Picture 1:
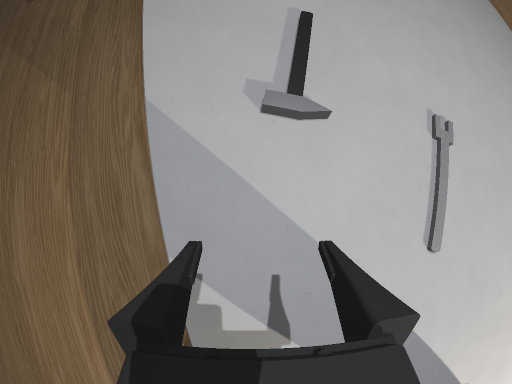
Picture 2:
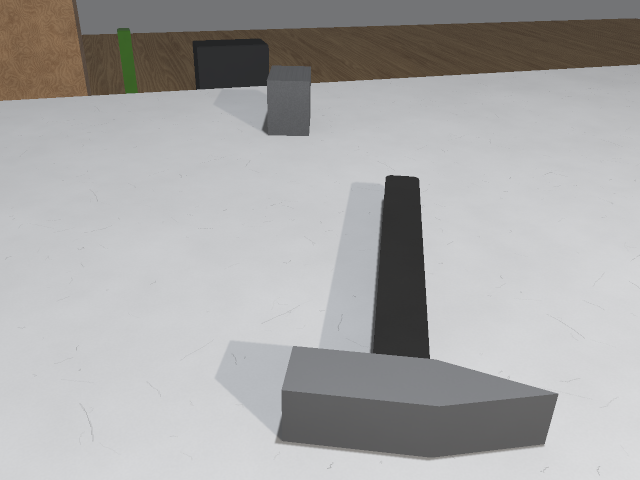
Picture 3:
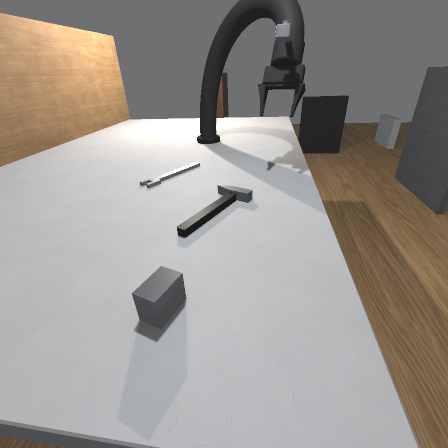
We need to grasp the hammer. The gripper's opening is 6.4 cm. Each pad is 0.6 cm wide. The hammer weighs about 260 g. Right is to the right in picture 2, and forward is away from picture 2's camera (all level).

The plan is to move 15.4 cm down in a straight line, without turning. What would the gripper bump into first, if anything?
The table
